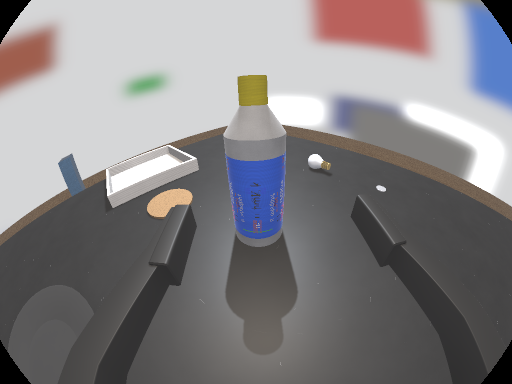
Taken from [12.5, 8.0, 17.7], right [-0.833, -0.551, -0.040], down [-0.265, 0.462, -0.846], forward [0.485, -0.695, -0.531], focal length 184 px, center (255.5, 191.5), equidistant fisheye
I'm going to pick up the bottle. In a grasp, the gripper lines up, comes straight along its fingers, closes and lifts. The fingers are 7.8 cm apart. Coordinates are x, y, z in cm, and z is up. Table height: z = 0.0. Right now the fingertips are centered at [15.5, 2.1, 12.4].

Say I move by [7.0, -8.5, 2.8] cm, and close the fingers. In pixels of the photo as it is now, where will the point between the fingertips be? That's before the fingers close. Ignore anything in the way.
[252, 114]

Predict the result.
It slips out of the fingers as they lift.

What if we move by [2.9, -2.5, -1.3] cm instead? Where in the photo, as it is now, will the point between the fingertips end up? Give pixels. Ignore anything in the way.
[256, 192]

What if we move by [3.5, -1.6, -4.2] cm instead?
[244, 229]

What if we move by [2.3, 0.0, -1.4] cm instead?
[239, 218]

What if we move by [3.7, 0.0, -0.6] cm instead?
[219, 199]

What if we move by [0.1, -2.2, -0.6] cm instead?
[293, 198]

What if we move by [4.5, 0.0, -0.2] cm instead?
[209, 190]

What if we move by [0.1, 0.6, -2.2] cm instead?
[268, 249]

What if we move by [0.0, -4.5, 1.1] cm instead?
[311, 157]
